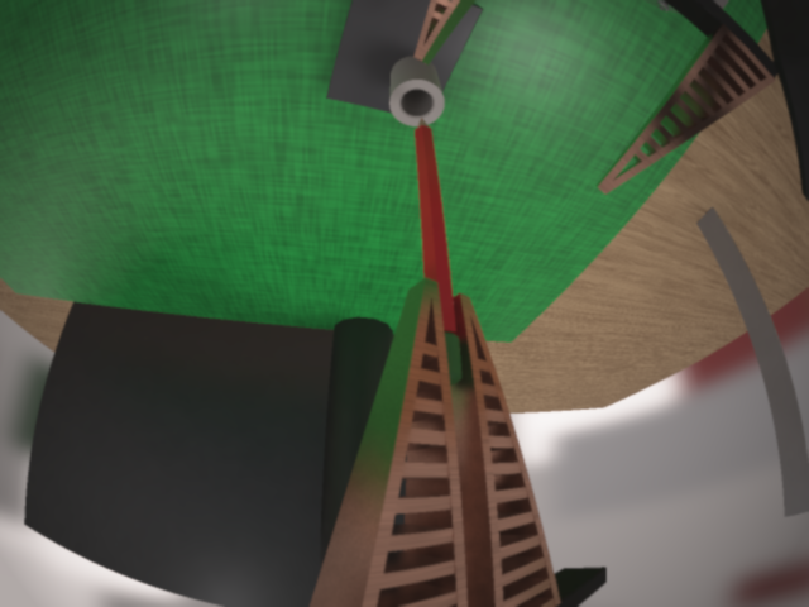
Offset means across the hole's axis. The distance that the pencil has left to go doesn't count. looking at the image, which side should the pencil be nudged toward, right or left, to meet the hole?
left
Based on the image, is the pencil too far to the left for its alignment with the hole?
No
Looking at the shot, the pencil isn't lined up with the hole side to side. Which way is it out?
Right
